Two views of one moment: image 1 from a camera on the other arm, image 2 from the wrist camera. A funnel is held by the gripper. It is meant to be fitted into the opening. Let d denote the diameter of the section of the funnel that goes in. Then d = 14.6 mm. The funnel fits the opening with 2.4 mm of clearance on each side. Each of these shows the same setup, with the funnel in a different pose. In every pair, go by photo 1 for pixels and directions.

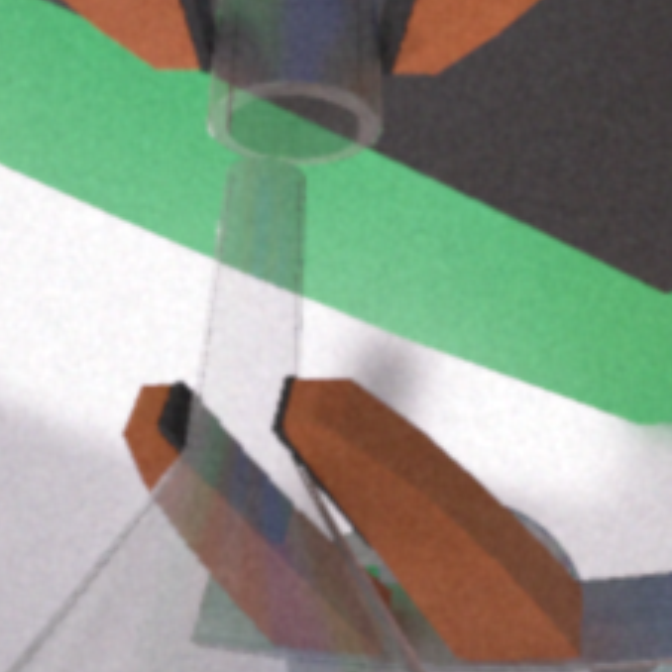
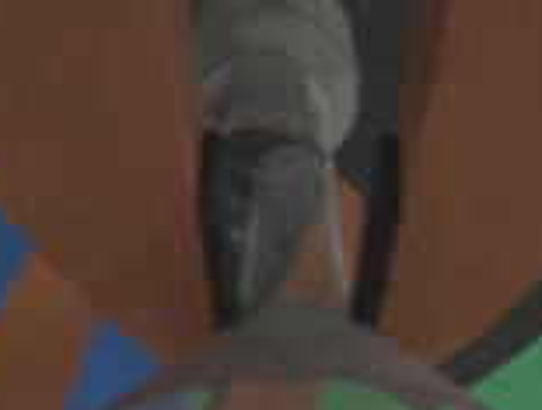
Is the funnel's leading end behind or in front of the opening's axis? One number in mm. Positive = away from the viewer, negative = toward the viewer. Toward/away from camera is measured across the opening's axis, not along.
5.6

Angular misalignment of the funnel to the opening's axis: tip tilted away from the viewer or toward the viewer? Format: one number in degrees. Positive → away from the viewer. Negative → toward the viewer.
2.8

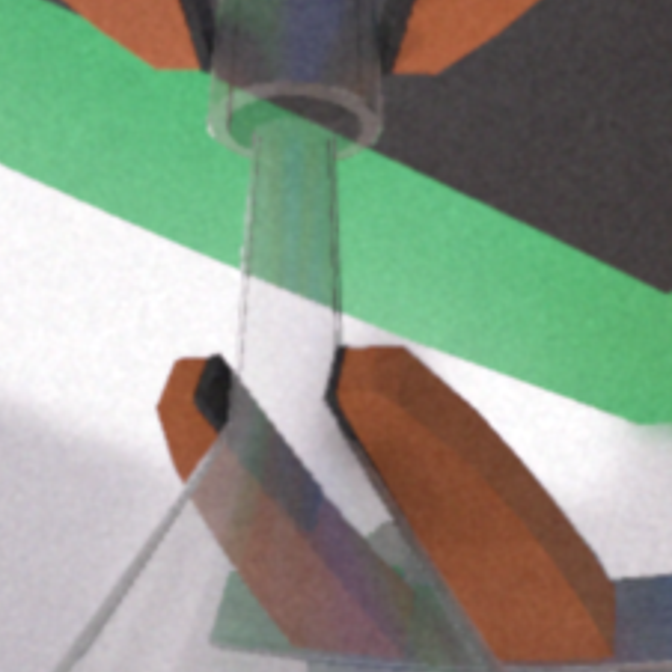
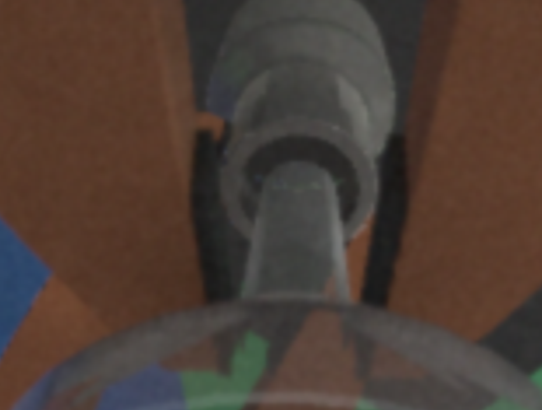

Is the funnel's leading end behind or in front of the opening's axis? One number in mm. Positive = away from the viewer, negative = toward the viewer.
0.0

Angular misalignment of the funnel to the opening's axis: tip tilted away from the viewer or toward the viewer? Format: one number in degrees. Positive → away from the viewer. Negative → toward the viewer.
0.0

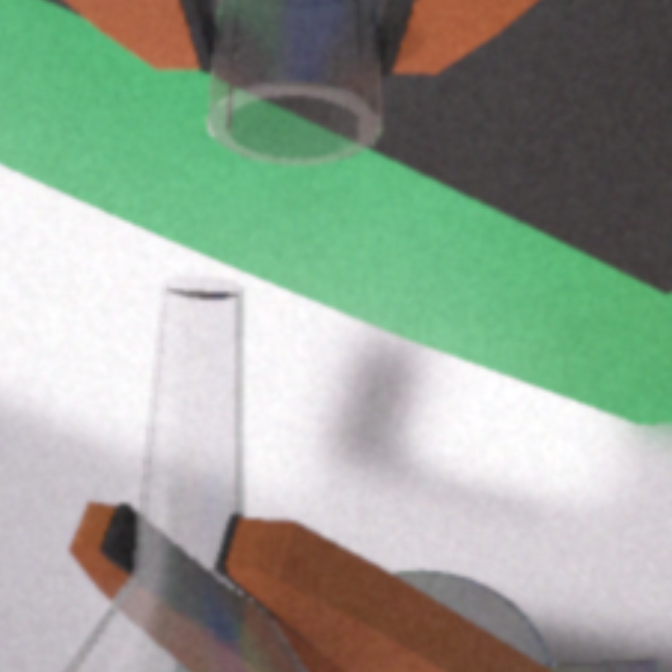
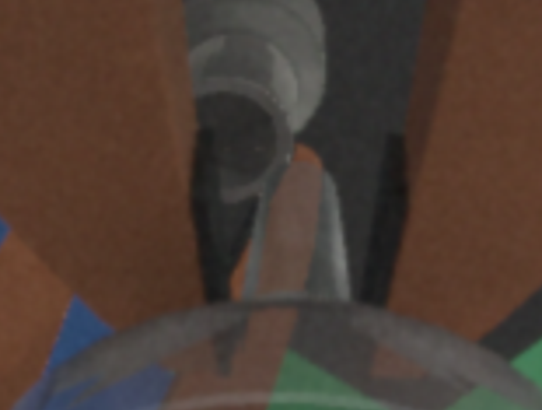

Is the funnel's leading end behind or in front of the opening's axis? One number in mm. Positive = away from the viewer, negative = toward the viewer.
6.9

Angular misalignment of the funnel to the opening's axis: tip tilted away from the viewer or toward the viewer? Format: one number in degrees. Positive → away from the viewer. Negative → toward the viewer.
0.0
